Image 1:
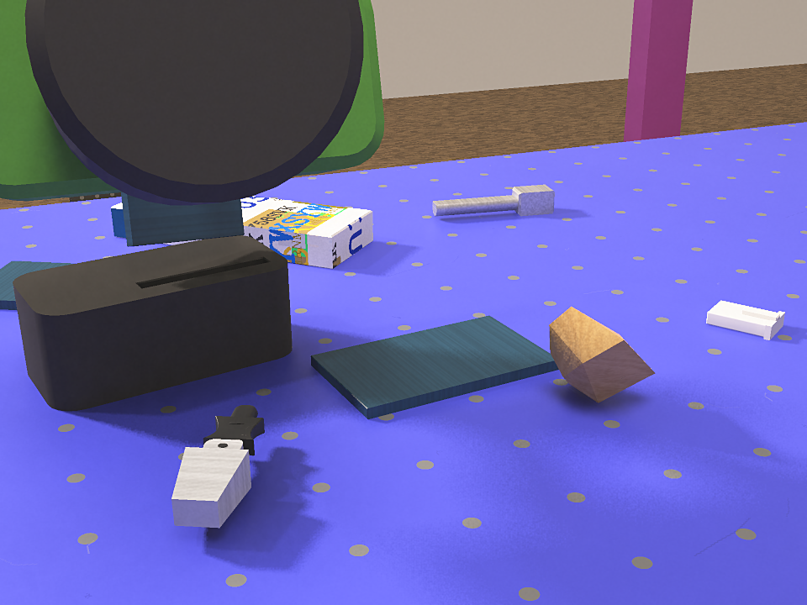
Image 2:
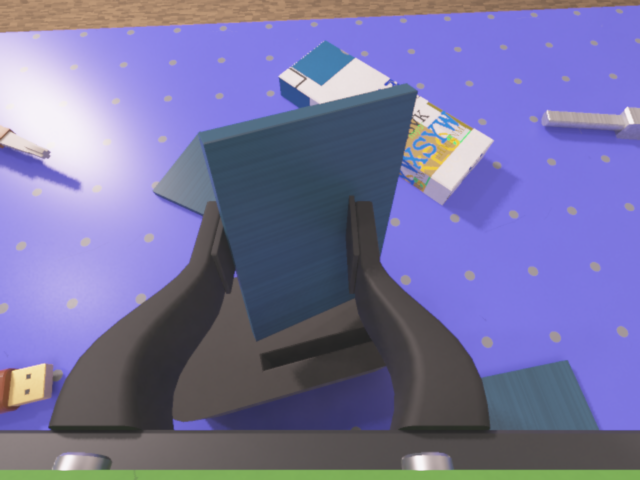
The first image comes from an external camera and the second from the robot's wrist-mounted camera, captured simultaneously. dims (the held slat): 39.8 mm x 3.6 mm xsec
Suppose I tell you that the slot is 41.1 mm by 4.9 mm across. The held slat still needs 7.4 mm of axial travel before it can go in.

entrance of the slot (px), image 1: [205, 272]
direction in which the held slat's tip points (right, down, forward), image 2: [-0.01, 0.66, 0.75]
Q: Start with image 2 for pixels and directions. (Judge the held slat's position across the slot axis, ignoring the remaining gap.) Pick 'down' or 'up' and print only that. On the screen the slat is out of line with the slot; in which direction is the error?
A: up
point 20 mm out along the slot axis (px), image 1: [199, 209]
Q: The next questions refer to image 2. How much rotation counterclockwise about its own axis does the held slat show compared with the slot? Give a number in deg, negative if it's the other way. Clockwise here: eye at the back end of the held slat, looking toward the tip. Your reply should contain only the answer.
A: 11.9
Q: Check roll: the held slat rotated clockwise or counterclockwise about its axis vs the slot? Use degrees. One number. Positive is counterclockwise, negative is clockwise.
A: 11.9
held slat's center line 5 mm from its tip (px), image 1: [186, 224]
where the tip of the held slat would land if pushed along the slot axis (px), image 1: [190, 263]
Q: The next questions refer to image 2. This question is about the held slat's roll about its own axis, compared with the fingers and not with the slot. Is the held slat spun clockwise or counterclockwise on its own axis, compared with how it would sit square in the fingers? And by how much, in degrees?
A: 26.9° counterclockwise
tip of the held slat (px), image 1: [188, 240]
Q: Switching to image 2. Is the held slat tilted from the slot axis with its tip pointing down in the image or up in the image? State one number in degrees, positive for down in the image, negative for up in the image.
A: 17.3
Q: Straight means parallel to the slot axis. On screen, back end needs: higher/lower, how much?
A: Lower, 17.3°
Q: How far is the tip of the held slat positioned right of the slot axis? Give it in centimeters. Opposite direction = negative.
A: -0.3
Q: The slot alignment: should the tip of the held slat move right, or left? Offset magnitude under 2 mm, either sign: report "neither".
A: right
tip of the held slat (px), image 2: [315, 310]
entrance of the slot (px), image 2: [326, 345]
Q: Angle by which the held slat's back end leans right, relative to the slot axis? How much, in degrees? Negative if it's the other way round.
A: 0.5
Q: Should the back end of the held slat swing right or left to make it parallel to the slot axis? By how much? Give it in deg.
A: 0.5° left
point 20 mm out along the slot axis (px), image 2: [327, 334]
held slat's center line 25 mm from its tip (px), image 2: [315, 260]
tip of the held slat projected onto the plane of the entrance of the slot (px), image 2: [315, 315]
